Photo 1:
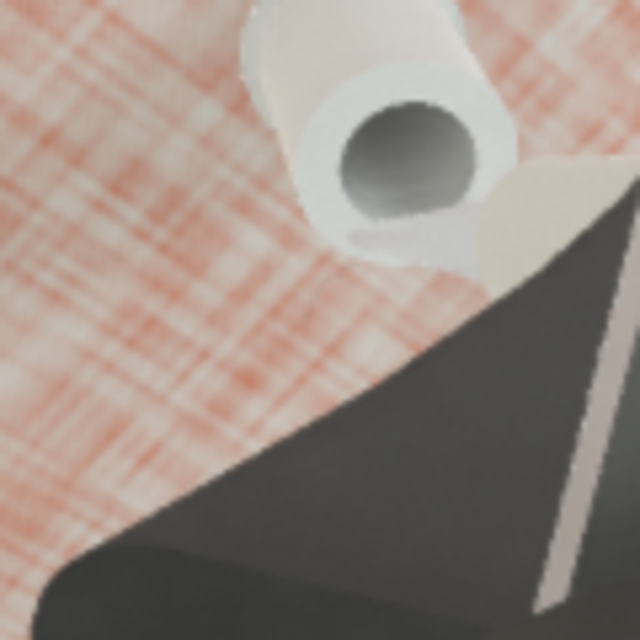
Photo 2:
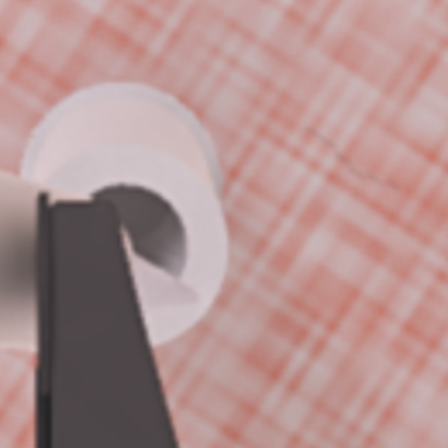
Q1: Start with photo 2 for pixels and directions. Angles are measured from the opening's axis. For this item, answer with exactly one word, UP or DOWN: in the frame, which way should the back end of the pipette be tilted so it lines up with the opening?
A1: DOWN

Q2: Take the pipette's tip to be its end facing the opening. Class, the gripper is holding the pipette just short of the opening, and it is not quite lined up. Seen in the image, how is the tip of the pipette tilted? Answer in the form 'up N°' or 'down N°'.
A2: down 18.2°

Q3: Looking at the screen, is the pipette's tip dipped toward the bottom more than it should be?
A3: Yes

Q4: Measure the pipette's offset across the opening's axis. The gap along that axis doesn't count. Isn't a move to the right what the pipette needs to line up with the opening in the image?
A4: No

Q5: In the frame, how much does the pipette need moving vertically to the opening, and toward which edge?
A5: 5.6 mm, toward the top edge

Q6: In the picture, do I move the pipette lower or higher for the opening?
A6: Move it higher in the picture.

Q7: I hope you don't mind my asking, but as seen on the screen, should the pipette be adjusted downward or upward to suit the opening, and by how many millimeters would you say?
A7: Upward, 5.6 mm

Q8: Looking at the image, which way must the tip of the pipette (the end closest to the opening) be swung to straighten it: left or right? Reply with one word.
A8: left
